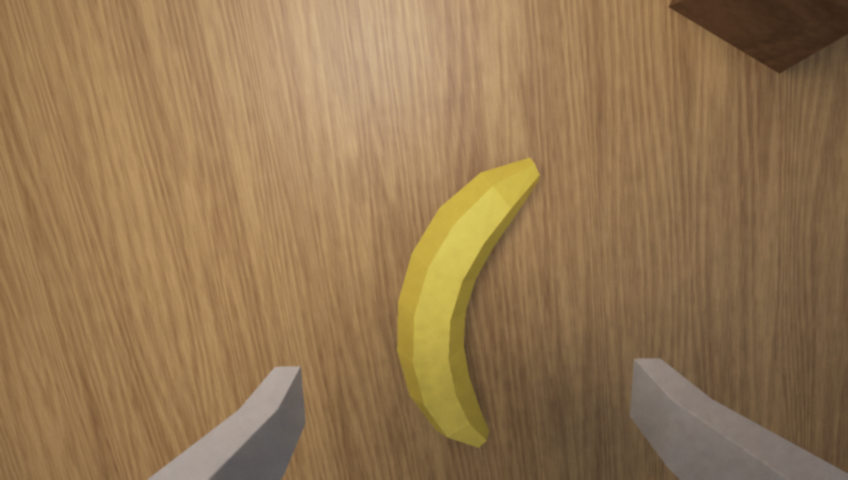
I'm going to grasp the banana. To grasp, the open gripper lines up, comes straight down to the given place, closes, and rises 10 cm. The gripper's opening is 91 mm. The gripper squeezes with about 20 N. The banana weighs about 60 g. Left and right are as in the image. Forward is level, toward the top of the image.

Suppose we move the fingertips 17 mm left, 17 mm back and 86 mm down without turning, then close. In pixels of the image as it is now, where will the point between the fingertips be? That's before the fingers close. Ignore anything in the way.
(413, 329)

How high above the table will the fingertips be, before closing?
4 mm

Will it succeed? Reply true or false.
true
